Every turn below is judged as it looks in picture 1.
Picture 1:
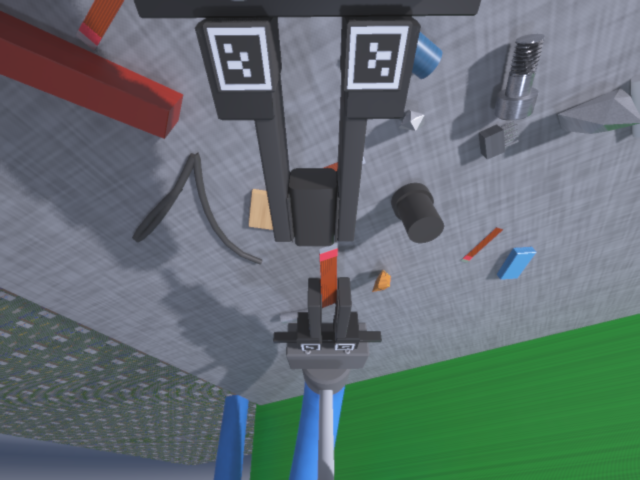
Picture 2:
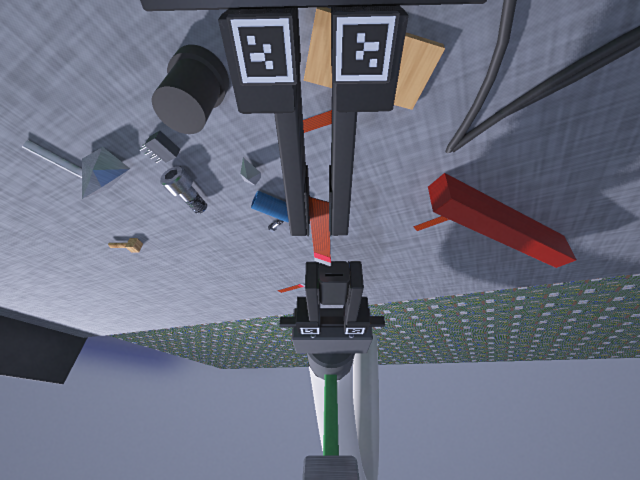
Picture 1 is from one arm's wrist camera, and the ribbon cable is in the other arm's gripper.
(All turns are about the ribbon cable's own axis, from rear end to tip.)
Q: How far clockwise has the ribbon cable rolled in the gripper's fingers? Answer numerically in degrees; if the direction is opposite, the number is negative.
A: -23
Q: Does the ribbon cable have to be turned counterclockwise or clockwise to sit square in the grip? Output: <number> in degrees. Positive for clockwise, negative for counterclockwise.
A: 23
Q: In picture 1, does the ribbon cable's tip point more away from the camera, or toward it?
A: Toward
